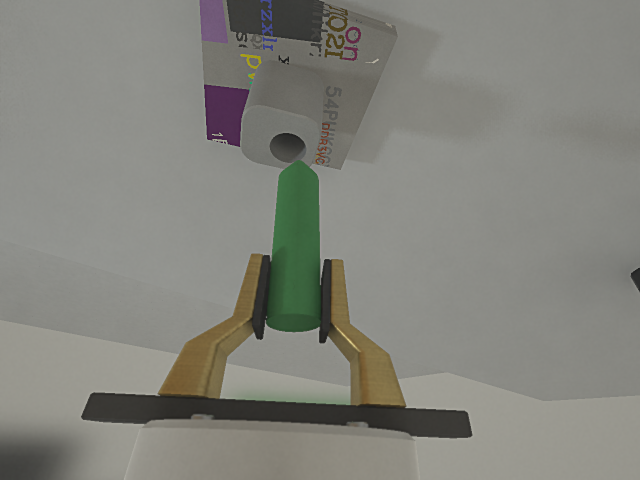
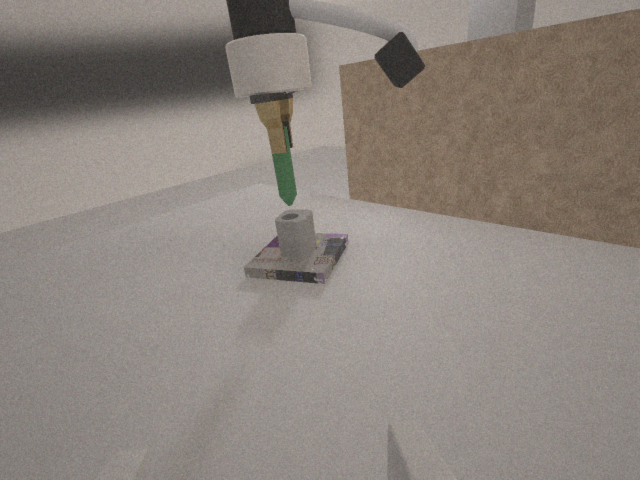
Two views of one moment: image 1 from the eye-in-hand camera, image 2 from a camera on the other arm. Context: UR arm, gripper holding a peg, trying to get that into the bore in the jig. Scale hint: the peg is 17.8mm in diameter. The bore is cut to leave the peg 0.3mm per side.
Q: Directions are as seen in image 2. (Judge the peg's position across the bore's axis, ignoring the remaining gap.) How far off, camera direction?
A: 7.4 mm too close to the camera.
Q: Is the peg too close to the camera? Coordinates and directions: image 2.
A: Yes.
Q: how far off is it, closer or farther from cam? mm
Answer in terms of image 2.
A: closer, 7.4 mm
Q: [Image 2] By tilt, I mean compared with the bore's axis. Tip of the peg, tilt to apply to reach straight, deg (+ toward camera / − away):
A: 3°
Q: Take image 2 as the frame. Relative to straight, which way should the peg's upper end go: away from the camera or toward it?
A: Its upper end should go away from the camera.
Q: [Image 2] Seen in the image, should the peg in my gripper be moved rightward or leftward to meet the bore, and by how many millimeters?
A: Leftward, 1.9 mm
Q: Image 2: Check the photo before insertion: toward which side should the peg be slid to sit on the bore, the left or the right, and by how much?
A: The left, 1.9 mm
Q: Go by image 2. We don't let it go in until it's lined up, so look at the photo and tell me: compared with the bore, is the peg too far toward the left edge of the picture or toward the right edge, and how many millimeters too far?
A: Toward the right edge, 1.9 mm
